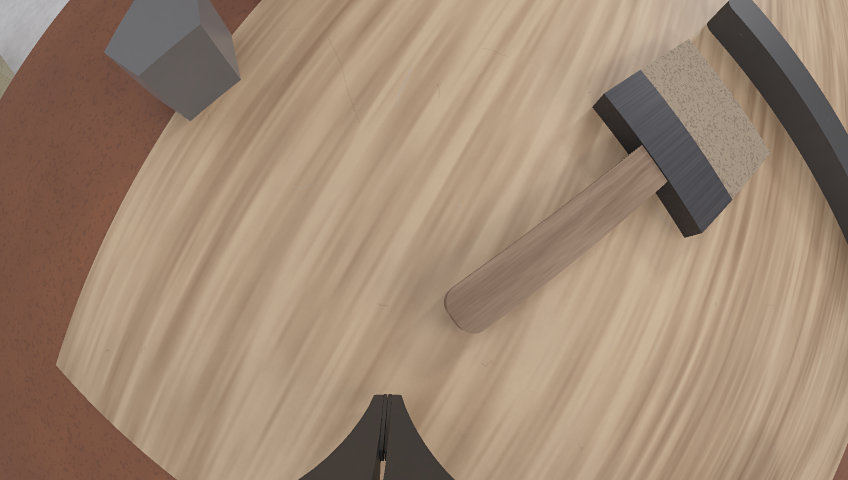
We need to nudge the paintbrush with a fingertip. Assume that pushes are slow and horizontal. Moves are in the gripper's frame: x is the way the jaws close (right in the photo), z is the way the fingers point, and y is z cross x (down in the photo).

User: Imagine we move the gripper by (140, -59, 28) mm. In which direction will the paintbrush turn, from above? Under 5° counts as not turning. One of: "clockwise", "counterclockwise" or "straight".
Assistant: counterclockwise
